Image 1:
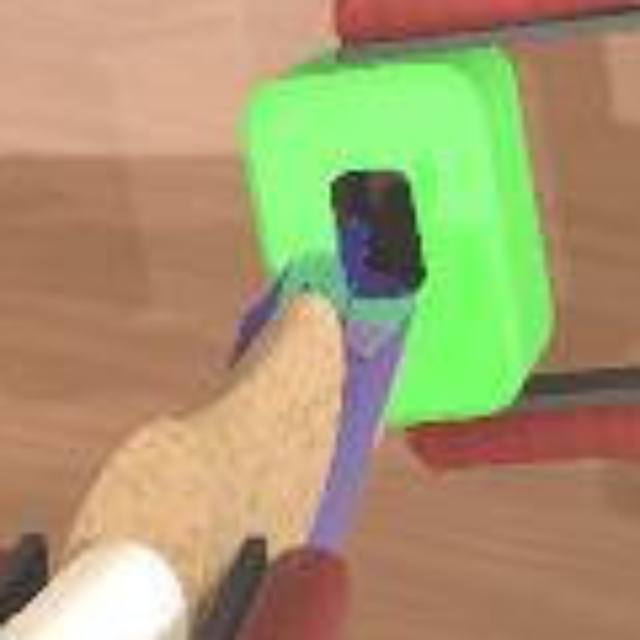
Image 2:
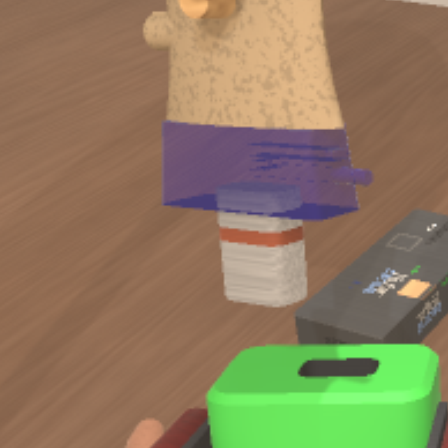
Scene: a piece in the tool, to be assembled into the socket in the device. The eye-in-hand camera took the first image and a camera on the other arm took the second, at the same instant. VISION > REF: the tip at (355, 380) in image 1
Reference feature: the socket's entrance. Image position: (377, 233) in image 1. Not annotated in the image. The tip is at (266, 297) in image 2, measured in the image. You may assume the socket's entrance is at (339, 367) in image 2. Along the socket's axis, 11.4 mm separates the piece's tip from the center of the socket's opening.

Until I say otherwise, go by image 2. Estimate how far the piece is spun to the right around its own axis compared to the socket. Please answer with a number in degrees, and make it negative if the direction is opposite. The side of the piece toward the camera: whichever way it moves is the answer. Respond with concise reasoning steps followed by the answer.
Across its tip, its midline runs from (238, 293) to (296, 301)
Matched to the socket, that would run from (229, 297) to (304, 297)
So it's rolled about 27° to the left
Answer: -27
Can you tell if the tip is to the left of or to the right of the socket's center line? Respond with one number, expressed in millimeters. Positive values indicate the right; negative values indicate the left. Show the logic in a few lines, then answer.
Tip at (266, 297), socket at (339, 367)
Gap along the axis ≈ 11.4 mm
Pushed straight in, it lands at (273, 365)
Its miss has a component of 65.5 px to the left
Scale that way ≈ 6.48 px/mm
Offset = 65.5 / 6.48 = 10.1 mm
Answer: -10.1
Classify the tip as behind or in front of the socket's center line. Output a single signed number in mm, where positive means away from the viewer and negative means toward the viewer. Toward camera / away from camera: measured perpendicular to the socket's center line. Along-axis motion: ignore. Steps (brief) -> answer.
Image 2: tip at (266, 297), socket at (339, 367)
Image 1: tip at (355, 380), socket at (377, 233)
Let g be the gap along the axis, d the offset away from image 2's camera, and s the offset to the right in image 2
s ≈ -10.1 mm
In image 2 it looks 11.8 mm out along the axis: 0.93 g + 0.36 d + 0.01 s = 11.8
In image 1 it looks 10.8 mm out along the axis: 0.33 g + 0.86 d - 0.38 s = 10.8
Solving: g = 11.3 mm, d = 3.7 mm
Answer: +3.7
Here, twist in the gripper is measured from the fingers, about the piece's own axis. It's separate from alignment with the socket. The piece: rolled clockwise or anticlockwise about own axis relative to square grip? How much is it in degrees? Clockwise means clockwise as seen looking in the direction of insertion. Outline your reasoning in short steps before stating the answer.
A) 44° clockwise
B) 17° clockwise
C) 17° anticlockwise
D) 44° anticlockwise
Across its tip, its midline runs from (238, 293) to (296, 301)
Square in the fingers, that would run from (231, 296) to (302, 298)
So it's rolled about 17° clockwise
Answer: B
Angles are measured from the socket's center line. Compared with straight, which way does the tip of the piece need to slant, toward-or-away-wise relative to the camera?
Away from the camera
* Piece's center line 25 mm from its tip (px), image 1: (269, 473)
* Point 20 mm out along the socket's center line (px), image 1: (323, 288)
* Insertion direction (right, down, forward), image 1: [0.08, -0.27, 0.96]
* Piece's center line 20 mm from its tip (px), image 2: (256, 170)
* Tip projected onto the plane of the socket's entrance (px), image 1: (384, 345)
